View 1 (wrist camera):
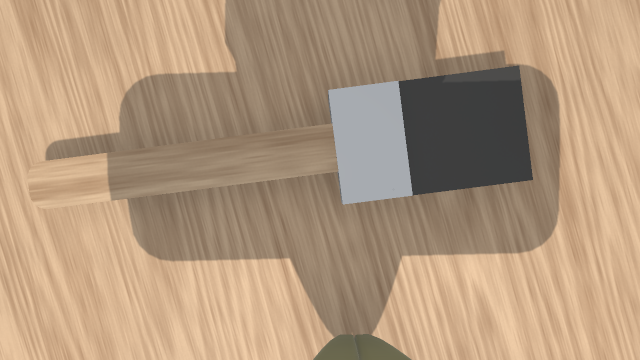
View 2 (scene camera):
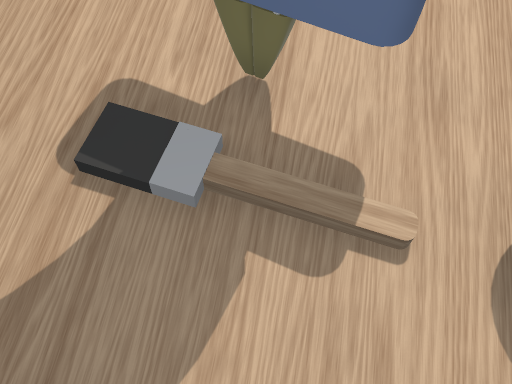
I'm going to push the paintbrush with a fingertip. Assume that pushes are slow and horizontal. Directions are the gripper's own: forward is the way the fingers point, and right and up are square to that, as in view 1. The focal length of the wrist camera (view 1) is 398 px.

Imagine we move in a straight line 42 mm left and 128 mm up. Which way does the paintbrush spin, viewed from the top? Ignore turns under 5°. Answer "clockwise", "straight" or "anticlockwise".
clockwise

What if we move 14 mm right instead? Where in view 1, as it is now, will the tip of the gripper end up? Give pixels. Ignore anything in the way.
[389, 347]

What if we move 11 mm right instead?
[383, 347]

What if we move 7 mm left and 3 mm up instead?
[336, 340]
